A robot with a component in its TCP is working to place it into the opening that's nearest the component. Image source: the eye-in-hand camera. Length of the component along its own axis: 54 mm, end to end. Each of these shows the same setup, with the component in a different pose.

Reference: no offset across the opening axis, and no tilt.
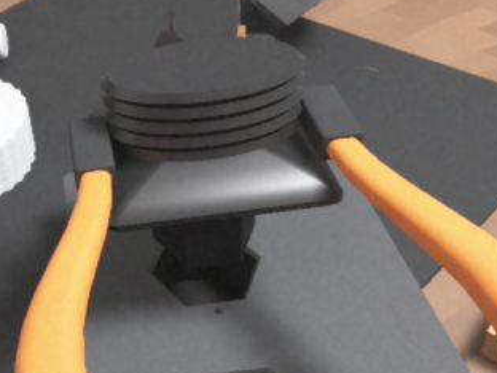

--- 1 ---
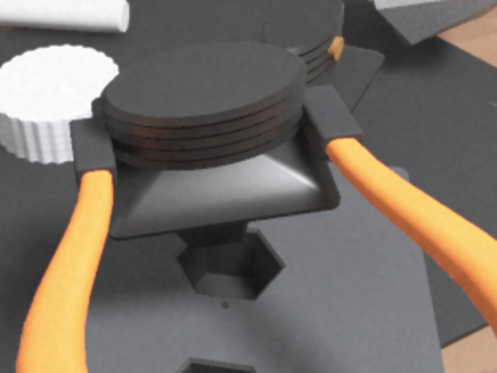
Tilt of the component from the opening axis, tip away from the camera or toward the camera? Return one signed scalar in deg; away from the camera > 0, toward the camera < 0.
13.2

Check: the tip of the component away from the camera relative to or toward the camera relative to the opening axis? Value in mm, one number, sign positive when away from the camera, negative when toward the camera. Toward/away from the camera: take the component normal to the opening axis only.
1.7
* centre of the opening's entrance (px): [228, 259]
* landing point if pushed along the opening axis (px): [207, 254]

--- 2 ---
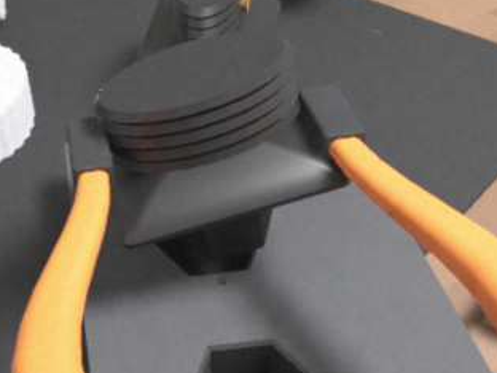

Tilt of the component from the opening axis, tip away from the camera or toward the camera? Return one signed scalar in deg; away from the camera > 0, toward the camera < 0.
3.5
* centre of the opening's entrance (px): [207, 233]
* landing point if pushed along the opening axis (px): [224, 232]

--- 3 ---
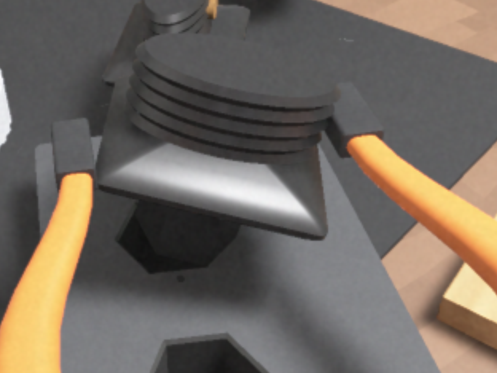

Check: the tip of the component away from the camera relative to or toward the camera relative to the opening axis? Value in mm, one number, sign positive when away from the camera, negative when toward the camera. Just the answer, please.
-4.9
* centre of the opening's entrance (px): [169, 232]
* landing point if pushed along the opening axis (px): [184, 246]

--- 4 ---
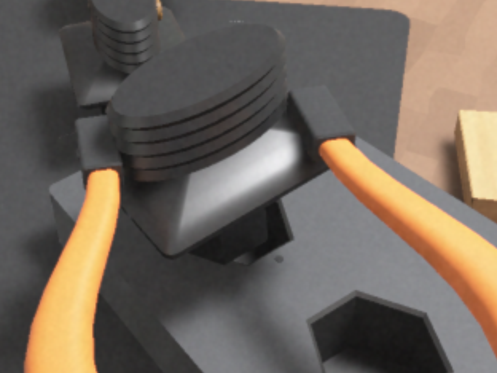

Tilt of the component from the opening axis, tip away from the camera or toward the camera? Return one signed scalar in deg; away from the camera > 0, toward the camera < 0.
3.5

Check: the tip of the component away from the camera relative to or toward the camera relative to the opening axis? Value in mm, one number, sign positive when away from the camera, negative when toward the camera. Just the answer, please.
-5.6
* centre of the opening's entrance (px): [237, 222]
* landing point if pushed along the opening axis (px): [218, 236]

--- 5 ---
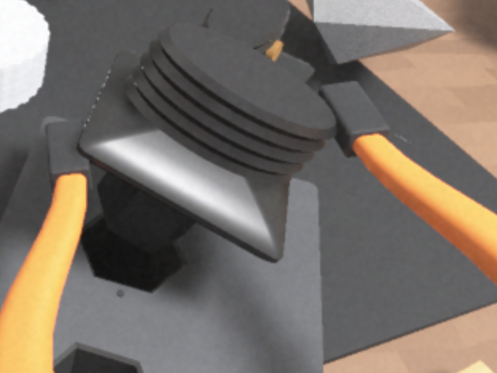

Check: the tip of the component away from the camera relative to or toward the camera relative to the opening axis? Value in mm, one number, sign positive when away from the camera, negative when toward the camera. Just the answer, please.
5.0
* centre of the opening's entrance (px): [131, 246]
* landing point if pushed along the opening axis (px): [132, 233]

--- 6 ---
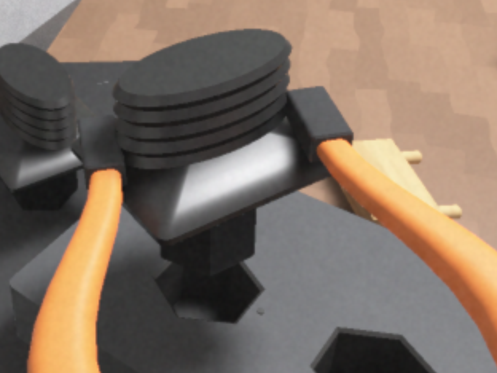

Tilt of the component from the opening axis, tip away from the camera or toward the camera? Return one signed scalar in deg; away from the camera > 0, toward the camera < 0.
-1.9

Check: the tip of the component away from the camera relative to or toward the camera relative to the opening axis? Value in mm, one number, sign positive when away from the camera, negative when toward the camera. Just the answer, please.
-4.2
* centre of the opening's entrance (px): [207, 282]
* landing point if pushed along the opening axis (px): [200, 293]

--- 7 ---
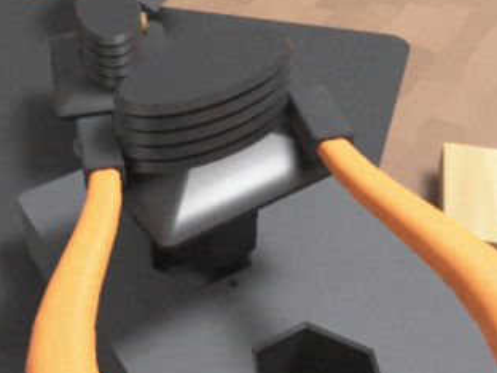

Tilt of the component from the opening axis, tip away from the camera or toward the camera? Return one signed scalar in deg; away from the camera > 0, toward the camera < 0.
0.1

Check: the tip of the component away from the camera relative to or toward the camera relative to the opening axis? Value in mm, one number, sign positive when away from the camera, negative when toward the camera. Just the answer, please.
-1.9
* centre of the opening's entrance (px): [197, 244]
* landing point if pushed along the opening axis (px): [206, 249]
